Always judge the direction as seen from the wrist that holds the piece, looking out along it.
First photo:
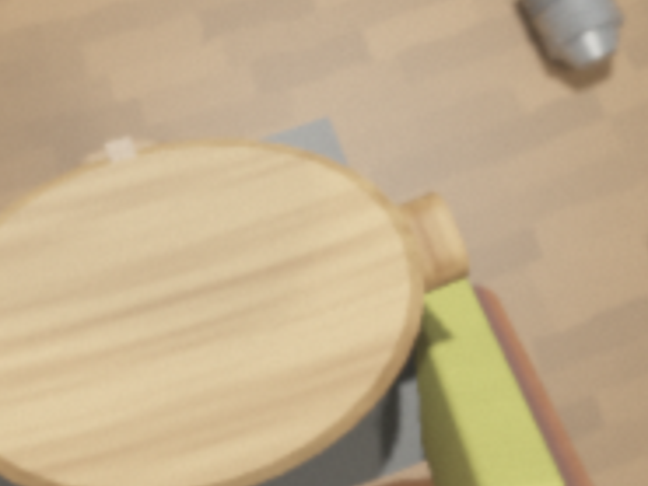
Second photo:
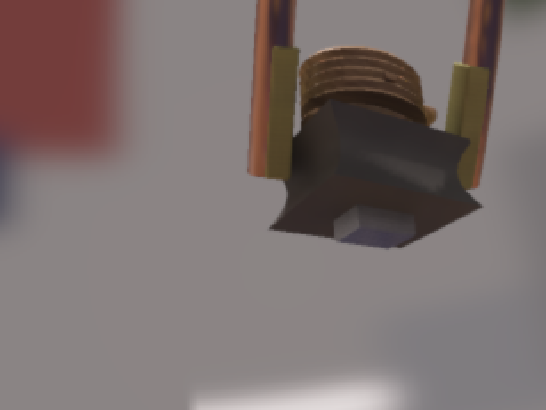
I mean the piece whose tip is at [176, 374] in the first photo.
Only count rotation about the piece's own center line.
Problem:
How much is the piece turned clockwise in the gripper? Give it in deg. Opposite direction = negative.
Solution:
-18
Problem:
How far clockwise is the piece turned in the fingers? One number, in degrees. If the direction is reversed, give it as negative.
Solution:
-18
